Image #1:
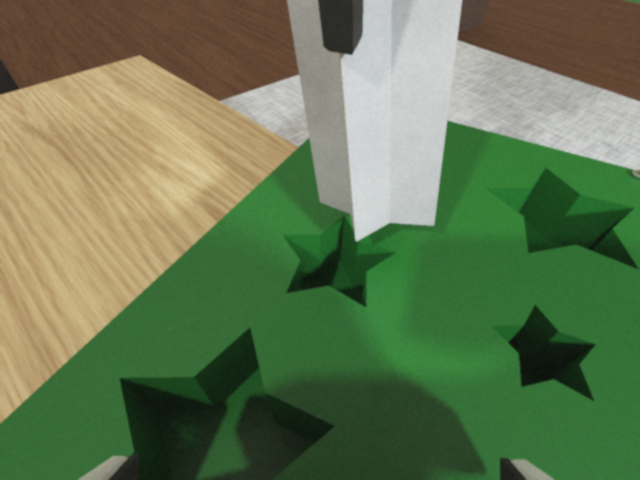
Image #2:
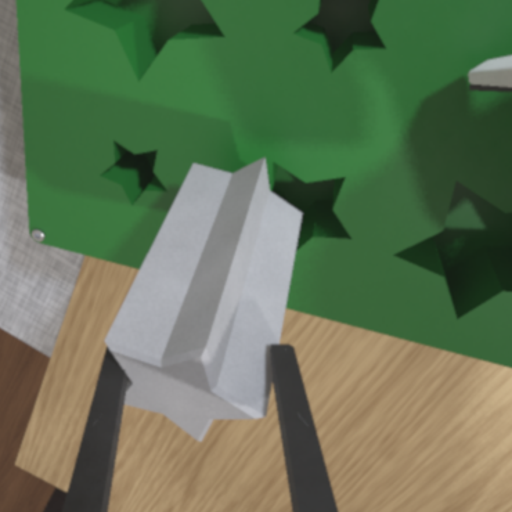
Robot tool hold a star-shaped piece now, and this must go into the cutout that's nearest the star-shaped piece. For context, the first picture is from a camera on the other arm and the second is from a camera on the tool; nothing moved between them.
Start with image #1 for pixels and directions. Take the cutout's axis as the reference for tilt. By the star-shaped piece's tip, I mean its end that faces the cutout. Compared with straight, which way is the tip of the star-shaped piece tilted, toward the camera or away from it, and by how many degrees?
Toward the camera, 4°
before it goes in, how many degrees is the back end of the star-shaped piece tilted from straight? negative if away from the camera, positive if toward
-4°
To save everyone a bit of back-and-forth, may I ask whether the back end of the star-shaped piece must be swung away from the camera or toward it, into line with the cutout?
Toward
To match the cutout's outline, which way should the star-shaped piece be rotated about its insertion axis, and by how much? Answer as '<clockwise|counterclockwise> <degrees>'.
clockwise 20
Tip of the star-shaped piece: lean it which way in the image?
Left
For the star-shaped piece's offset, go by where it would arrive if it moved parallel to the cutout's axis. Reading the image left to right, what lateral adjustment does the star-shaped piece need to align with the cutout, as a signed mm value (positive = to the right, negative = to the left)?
-14 mm
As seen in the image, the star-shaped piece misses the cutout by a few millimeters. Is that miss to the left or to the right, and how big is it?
To the right, 14 mm
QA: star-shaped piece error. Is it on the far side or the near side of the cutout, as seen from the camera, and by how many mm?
Far side, 18 mm
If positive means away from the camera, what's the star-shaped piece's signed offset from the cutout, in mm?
+18 mm
